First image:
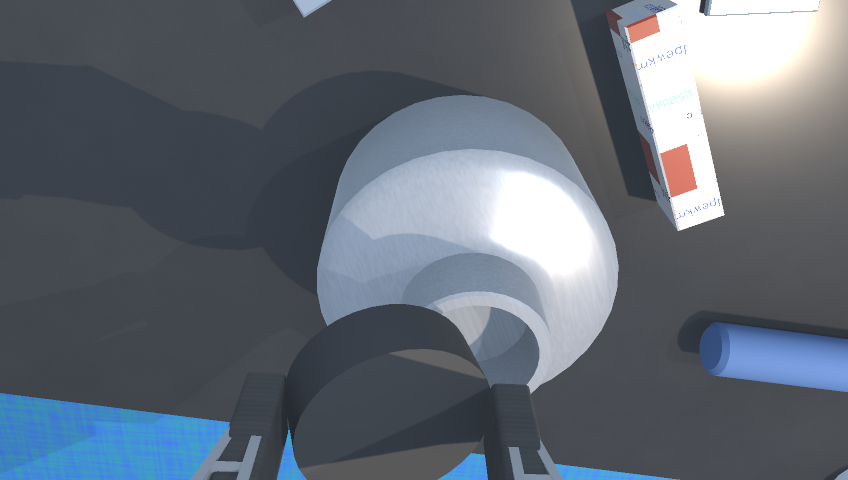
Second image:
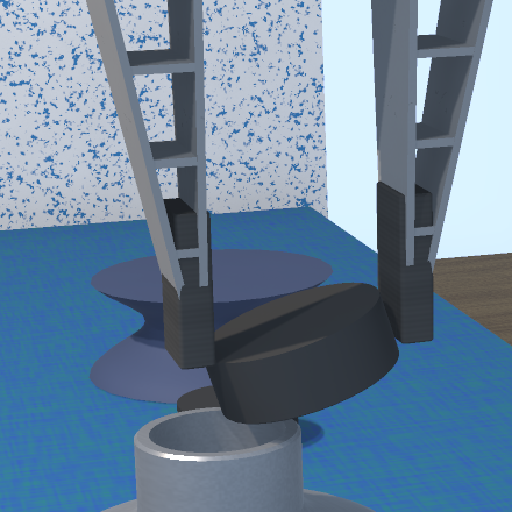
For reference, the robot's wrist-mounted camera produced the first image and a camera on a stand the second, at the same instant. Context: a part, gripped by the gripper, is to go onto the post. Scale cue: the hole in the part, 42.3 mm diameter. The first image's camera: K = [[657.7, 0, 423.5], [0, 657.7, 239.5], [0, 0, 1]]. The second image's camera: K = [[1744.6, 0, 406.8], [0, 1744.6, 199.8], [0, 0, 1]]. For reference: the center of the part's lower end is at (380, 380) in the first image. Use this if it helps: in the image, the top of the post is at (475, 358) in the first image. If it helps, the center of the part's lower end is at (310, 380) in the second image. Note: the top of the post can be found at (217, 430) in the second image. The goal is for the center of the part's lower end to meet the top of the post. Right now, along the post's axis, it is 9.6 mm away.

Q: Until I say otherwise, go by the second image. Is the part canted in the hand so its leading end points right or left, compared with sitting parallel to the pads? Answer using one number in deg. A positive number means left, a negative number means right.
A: -16

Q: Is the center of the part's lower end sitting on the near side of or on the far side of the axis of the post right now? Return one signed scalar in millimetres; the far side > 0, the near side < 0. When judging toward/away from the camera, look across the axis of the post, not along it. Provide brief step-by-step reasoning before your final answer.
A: The second image: leading end at (310, 380), post at (217, 430)
The first image: leading end at (380, 380), post at (475, 358)
Let g be the gap along the axis, d the offset away from the second image's camera, and s the offset to the right in the second image
s ≈ 23.1 mm
In the second image it looks 10.8 mm out along the axis: 0.95 g + 0.3 d - 0.01 s = 10.8
In the first image it looks 2.8 mm out along the axis: 0.64 g + 0.69 d - 0.33 s = 2.8
Solving: g = 9.7 mm, d = 6.1 mm
Answer: +6.1

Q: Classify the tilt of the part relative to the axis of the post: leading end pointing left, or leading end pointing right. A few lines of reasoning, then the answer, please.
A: Leading end at (310, 380)
10 mm back along its center line: (298, 344)
If it were straight, that would be at (309, 341)
The difference has a component of 11.6 px left
At about 4.09 px/mm, that's 11.6 / 4.09 = 2.8 mm
Its back end leans asin(2.8 / 10) = 16° that way, so its leading end points right
Answer: right

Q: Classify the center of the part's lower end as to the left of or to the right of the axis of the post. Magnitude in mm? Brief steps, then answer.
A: Leading end at (310, 380), post at (217, 430)
Gap along the axis ≈ 9.6 mm
Pushed straight on, it lands at (311, 418)
Its miss has a component of 94.7 px right
Scale that way ≈ 4.1 px/mm
Offset = 94.7 / 4.1 = 23.1 mm
Answer: 23.1 mm right

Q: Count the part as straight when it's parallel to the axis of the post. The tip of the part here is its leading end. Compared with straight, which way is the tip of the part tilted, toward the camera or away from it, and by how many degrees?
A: Away from the camera, 3°

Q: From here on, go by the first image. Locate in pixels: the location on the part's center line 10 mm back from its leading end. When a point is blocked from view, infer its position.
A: (390, 409)

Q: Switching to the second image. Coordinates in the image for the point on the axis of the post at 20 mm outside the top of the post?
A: (214, 350)

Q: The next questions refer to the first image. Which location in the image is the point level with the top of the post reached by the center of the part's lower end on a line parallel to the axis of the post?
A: (381, 354)
